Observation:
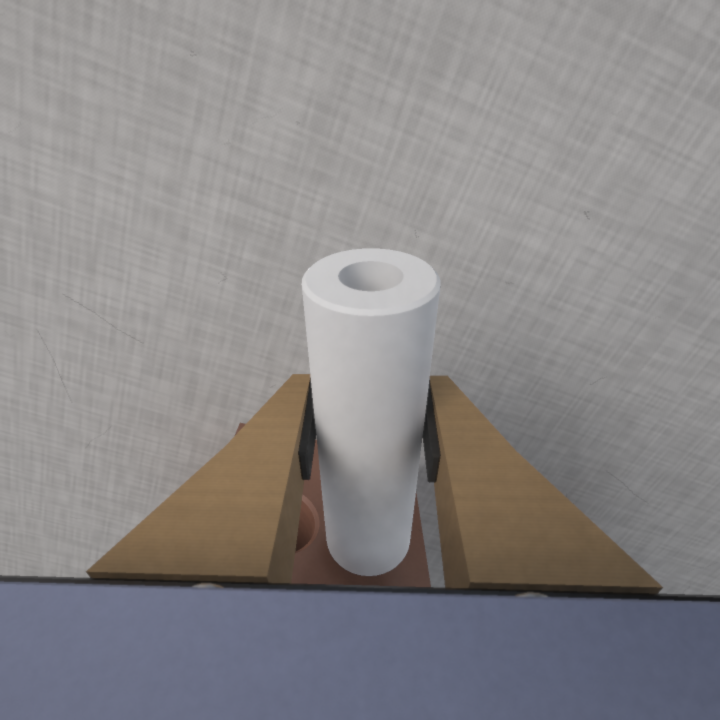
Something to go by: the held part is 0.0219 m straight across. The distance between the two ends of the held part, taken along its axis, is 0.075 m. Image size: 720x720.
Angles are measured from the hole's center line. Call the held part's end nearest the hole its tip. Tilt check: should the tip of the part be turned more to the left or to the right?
left
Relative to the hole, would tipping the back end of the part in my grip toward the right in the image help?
Yes
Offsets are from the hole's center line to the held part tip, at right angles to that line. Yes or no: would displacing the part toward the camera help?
No
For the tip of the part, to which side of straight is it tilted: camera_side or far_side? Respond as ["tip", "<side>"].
["tip", "far_side"]
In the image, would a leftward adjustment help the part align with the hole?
Yes
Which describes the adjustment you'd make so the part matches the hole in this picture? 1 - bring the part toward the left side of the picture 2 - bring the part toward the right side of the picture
1
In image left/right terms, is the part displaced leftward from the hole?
No
